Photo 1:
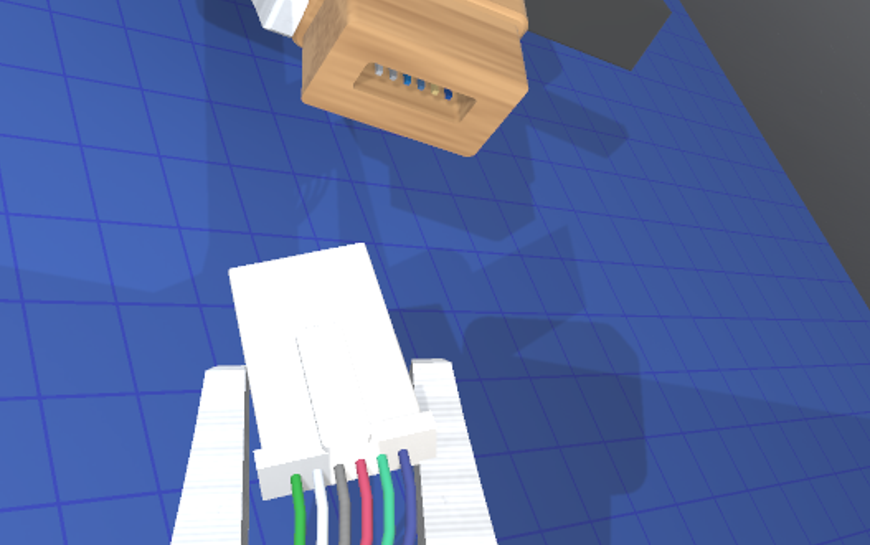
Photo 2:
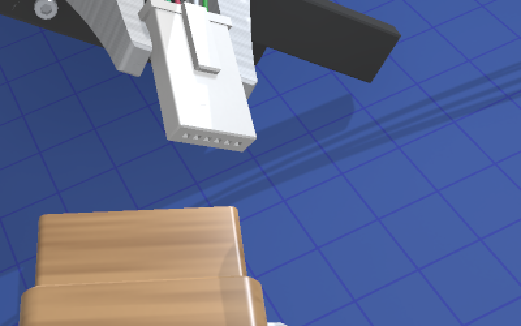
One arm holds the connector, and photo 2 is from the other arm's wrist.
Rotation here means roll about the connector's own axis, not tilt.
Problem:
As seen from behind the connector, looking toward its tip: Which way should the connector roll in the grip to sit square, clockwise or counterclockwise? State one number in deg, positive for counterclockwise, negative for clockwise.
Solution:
-3
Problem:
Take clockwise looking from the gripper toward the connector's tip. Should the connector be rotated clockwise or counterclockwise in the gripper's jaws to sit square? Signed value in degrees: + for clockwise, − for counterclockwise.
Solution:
+3
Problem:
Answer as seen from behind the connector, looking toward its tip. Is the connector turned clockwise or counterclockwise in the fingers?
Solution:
counterclockwise
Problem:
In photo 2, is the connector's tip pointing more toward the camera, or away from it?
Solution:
toward
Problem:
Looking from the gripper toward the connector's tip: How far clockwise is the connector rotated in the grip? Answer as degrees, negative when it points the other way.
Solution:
-3
